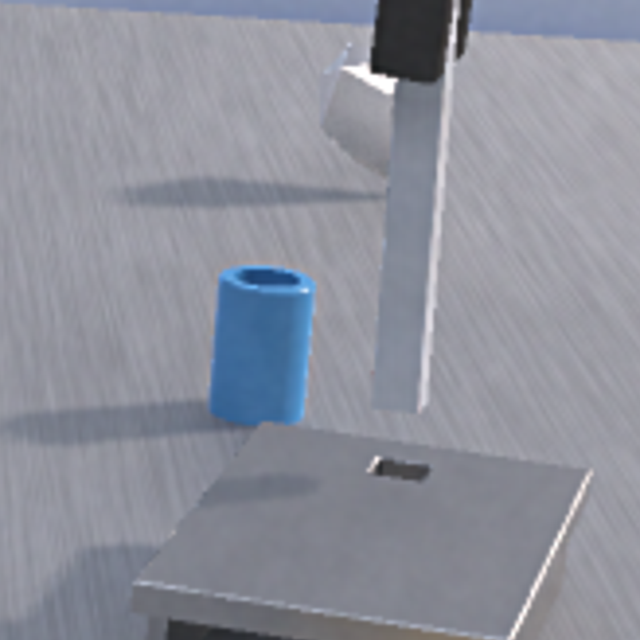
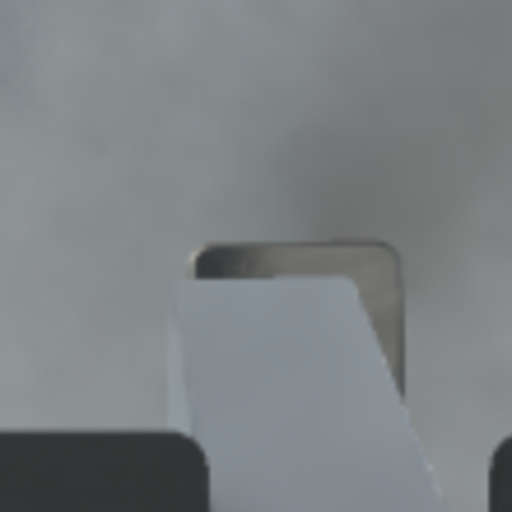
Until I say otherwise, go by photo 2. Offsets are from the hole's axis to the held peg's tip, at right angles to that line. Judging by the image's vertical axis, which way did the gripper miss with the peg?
Up

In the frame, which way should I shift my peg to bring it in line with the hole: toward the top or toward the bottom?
bottom

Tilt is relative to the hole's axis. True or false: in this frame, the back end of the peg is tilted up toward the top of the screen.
True

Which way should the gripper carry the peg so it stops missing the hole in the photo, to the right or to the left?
It should carry it to the right.

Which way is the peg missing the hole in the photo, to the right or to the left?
It's missing it to the left.

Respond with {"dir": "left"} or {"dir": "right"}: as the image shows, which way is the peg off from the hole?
{"dir": "left"}

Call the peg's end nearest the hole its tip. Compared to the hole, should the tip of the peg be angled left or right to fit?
Right.
